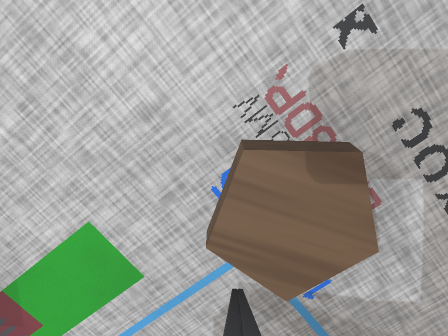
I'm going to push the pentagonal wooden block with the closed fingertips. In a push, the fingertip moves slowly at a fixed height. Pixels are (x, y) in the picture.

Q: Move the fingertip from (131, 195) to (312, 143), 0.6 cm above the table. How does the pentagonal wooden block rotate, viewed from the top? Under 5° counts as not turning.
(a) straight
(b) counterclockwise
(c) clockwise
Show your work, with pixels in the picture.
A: In the picture, it goes mostly right.
The center of mass is at (291, 216).
The push's line passes above the center of mass.
Pushing right, above the center of mass, turns it clockwise.
Answer: c
